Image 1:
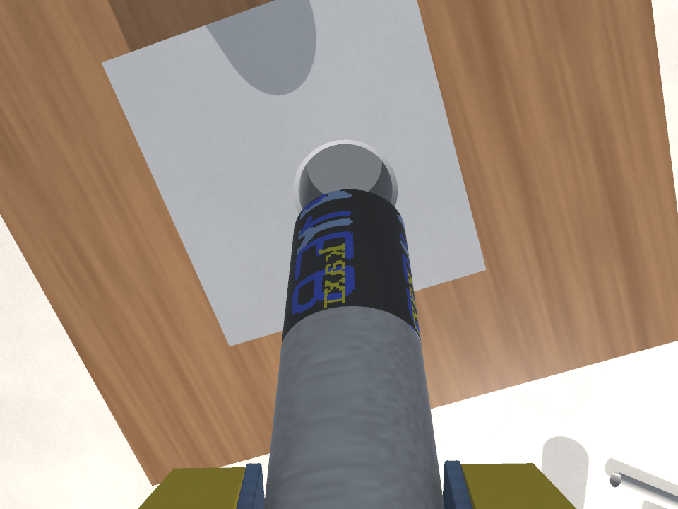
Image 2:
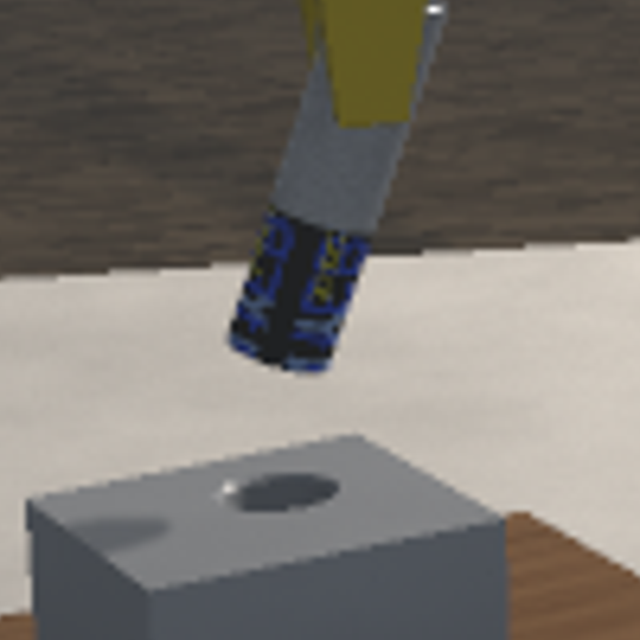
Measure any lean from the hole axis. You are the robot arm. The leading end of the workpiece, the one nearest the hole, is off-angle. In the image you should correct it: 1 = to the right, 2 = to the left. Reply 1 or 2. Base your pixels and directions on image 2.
1

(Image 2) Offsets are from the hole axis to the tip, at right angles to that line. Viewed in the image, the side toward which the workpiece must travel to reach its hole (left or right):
Left
